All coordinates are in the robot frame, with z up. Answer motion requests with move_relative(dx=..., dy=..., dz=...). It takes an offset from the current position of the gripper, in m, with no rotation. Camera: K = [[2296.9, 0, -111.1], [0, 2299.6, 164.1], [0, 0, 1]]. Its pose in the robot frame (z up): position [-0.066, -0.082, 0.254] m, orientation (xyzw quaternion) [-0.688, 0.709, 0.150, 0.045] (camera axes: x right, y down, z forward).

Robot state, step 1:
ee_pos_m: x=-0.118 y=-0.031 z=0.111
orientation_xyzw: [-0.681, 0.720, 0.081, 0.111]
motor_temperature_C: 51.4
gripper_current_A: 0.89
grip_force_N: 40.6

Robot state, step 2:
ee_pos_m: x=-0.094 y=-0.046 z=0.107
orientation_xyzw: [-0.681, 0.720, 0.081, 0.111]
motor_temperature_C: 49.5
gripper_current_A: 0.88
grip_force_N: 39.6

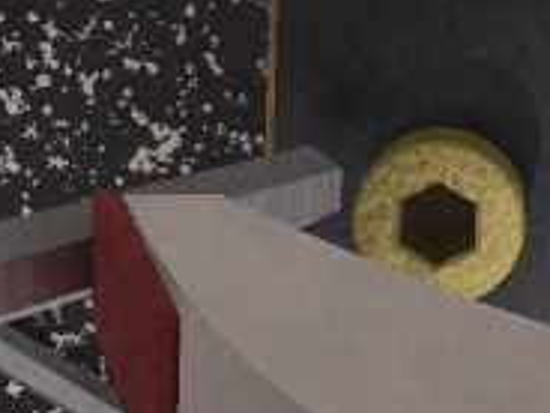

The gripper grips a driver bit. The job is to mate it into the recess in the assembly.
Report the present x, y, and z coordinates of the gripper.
x=-0.094 y=-0.046 z=0.107
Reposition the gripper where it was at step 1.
move_relative(dx=-0.024, dy=0.015, dz=0.004)
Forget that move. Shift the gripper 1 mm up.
move_relative(dx=0.000, dy=0.000, dz=0.001)
